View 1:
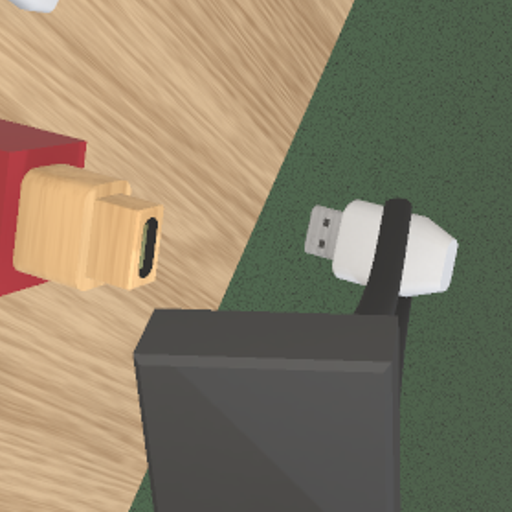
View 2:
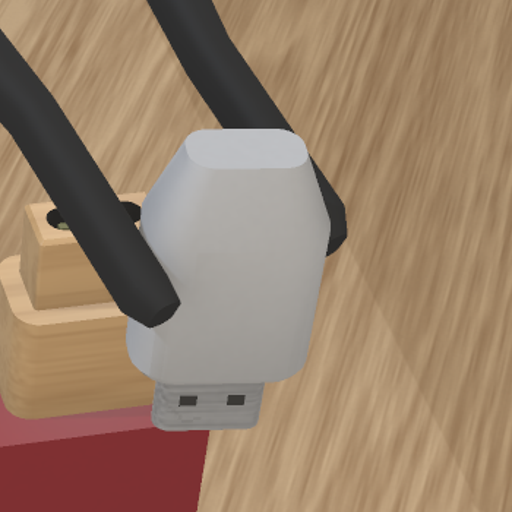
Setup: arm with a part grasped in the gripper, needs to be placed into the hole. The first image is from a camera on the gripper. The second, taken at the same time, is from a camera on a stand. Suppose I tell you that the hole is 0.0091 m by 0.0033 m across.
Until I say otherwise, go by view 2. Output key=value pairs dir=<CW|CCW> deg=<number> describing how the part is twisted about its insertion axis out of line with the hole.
dir=CW deg=8
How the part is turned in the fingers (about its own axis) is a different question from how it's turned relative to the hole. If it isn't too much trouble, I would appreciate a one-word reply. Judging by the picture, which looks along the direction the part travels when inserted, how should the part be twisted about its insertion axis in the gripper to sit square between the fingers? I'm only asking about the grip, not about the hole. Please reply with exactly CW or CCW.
CCW
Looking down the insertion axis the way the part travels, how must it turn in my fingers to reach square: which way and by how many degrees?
Counterclockwise, 28 degrees
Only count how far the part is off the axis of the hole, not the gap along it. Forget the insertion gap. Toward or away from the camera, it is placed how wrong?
Too much toward the camera
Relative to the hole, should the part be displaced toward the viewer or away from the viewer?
Away from the viewer
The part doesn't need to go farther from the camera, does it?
Yes, it does.
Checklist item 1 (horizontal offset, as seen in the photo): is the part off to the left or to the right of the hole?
Right
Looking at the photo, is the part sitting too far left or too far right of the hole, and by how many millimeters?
Too far right, 11.1 mm
